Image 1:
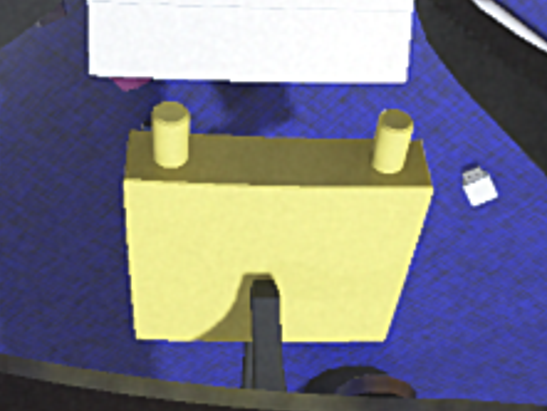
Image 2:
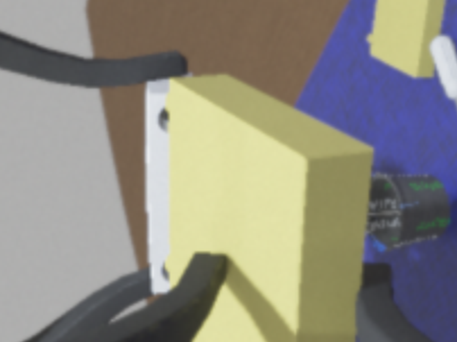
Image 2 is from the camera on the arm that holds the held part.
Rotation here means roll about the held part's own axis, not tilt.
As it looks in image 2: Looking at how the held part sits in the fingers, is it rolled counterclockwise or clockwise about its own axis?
clockwise
